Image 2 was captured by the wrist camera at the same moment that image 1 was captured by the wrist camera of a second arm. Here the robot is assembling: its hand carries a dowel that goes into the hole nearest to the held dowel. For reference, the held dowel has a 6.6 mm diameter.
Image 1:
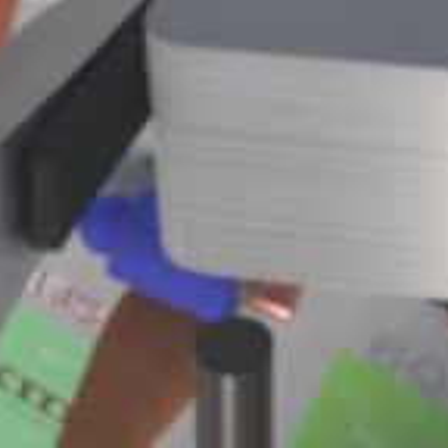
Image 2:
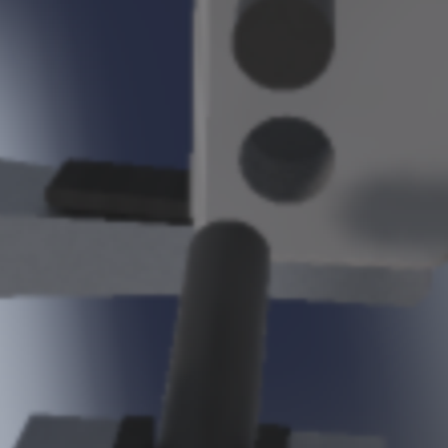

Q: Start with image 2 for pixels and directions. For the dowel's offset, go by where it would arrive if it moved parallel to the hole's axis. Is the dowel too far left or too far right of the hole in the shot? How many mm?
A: Left, 3.8 mm

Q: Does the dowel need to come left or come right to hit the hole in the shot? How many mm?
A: Right, 3.8 mm

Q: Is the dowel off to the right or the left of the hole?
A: It's off to the left.

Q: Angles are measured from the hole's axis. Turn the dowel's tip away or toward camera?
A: away

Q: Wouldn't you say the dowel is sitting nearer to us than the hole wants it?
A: No

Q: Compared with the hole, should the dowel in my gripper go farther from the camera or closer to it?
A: It should go closer to the camera.

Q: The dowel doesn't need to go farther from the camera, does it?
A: No, it doesn't.
